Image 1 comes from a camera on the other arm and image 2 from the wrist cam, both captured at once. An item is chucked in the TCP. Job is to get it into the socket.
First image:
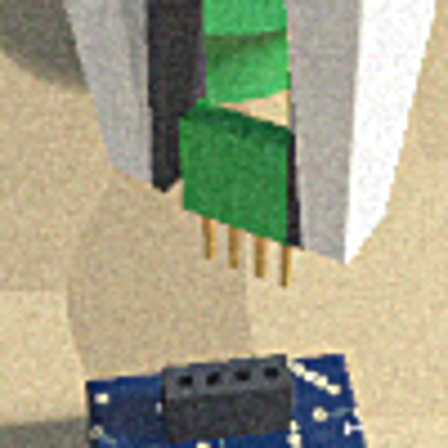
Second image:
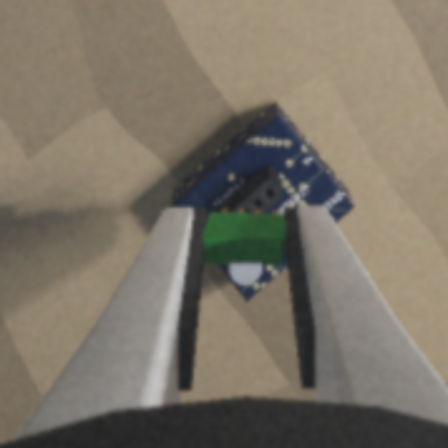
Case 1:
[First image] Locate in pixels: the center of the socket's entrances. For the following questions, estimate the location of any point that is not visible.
(227, 375)
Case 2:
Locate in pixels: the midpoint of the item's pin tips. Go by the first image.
(246, 270)
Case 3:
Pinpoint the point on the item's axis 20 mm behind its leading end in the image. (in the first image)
(245, 132)
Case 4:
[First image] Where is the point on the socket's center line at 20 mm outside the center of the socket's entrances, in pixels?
(229, 260)
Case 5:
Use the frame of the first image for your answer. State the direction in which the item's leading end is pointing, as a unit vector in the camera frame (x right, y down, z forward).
[0.01, 0.86, 0.51]
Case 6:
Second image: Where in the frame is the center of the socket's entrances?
(251, 209)
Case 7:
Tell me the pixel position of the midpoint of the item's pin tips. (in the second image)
(250, 211)
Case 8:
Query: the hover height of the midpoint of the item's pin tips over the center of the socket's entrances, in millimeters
13.4 mm
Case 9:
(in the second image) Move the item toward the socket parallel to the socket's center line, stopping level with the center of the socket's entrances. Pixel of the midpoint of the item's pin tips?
(248, 186)
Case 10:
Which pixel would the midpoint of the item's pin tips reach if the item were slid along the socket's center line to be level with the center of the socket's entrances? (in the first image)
(244, 346)
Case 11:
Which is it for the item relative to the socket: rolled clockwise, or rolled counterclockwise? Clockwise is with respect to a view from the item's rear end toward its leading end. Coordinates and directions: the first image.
clockwise
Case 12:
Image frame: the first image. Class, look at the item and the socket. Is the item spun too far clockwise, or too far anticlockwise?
clockwise
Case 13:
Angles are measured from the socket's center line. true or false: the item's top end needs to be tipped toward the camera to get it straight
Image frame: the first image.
true
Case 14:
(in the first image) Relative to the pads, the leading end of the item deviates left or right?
right
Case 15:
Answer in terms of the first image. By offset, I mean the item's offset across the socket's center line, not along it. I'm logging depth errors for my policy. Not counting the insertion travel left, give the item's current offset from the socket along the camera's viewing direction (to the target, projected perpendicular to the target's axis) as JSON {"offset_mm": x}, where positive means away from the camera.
{"offset_mm": 4.8}
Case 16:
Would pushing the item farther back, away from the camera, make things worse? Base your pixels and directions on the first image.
Yes
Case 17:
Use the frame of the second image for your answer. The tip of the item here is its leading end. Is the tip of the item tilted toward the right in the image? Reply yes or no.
yes
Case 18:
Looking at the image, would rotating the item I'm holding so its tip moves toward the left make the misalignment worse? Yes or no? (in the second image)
No
